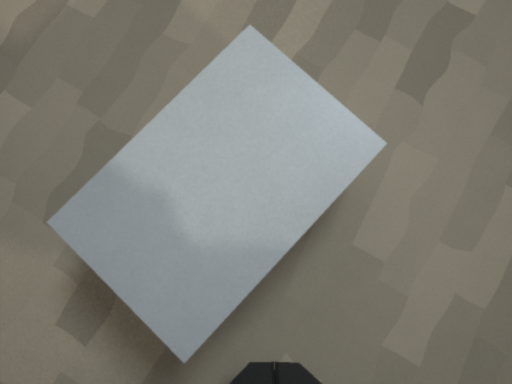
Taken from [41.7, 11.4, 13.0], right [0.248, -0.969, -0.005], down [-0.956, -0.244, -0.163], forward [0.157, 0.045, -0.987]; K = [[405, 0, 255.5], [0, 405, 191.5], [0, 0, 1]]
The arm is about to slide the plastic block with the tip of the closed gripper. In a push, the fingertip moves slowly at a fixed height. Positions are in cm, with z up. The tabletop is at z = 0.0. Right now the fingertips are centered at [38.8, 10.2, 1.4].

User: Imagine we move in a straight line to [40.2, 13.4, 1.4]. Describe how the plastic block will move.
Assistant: It slides, and turns clockwise by about 20° (seen from above).
